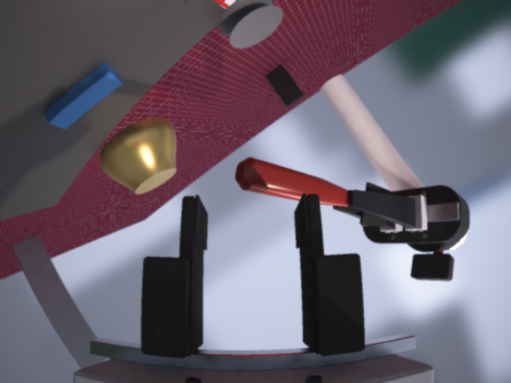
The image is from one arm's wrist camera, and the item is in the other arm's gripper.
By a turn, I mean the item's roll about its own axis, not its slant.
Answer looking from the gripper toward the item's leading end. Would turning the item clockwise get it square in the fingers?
yes

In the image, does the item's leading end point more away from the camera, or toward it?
toward
